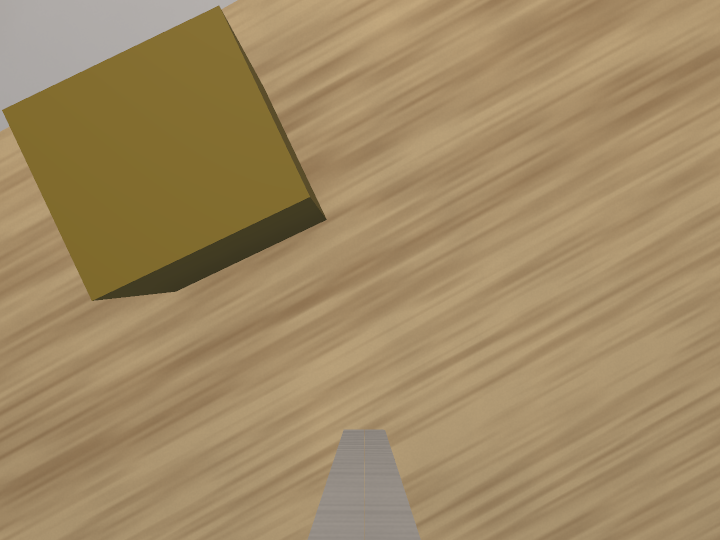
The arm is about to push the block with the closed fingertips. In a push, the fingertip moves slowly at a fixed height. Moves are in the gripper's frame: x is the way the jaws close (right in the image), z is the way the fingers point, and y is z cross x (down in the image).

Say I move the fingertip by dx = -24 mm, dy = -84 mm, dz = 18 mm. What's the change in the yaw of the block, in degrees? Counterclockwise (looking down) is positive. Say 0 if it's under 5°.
20

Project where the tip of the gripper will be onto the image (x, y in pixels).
(285, 158)

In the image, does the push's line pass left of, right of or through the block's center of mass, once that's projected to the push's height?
Right of it

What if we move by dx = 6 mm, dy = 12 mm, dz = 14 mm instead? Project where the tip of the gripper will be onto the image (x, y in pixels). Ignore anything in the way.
(380, 447)
